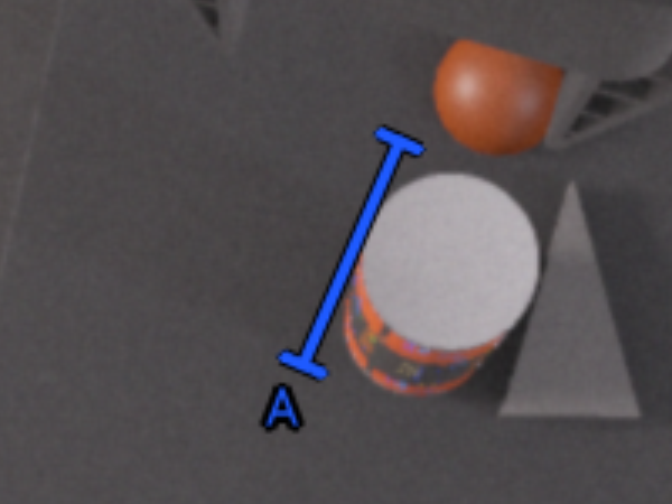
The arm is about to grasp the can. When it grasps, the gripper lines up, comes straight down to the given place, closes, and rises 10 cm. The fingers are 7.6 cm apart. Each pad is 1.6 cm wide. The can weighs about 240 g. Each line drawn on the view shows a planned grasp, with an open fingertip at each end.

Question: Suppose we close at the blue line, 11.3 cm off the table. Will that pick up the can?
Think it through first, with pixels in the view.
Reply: Open fingertips: (302, 364) and (399, 141)
Way in: clear.
The fingers overlap it by 2.1 cm from their tips.
They meet a corner or a slope.
That's too steep for friction to hold.
Answer: No
